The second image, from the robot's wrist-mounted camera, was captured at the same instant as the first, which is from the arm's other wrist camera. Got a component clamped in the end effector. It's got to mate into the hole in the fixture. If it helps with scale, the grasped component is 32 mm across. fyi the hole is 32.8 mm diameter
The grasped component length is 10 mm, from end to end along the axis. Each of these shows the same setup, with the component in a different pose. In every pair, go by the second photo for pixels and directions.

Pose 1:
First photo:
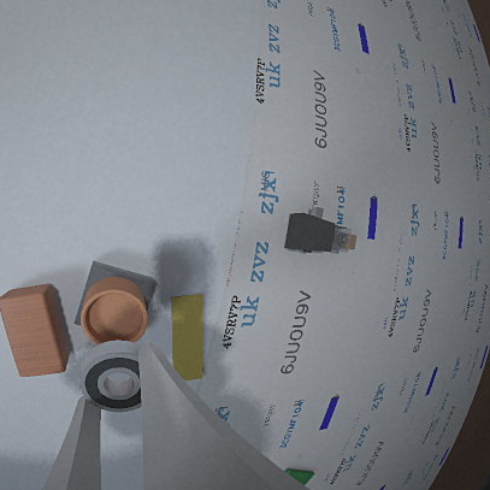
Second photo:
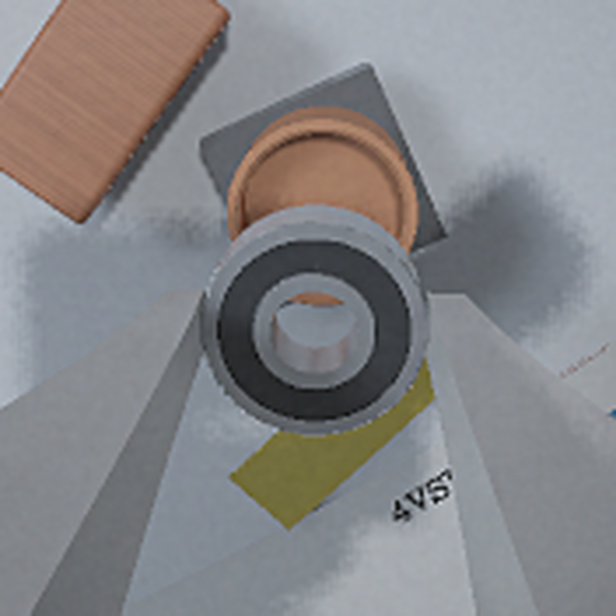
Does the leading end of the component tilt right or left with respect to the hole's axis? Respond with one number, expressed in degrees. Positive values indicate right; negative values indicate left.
0
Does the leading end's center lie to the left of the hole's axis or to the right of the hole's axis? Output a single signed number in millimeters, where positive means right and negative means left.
-0.1
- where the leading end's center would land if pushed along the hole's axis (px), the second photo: [321, 229]
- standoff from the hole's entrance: 49.4 mm

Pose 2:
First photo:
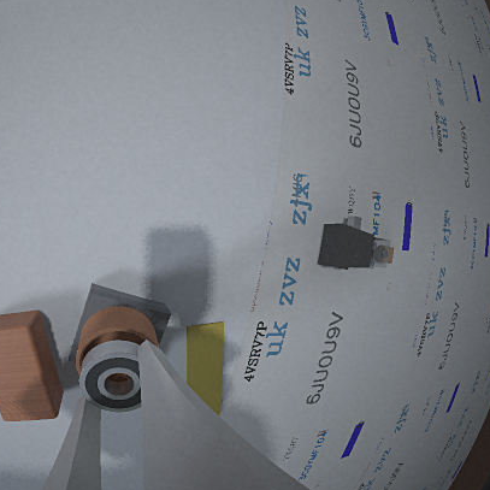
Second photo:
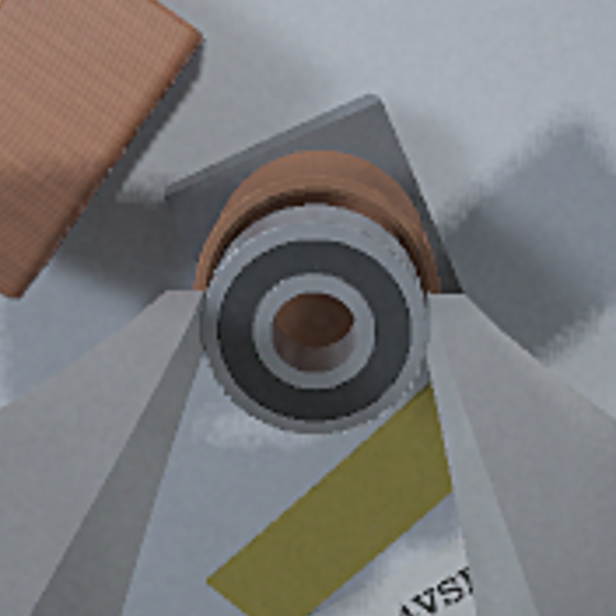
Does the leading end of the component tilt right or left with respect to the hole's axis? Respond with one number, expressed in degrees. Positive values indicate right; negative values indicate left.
0
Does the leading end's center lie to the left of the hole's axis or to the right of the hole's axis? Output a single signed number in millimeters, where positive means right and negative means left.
0.0
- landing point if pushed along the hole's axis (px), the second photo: [316, 297]
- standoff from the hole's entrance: 5.9 mm
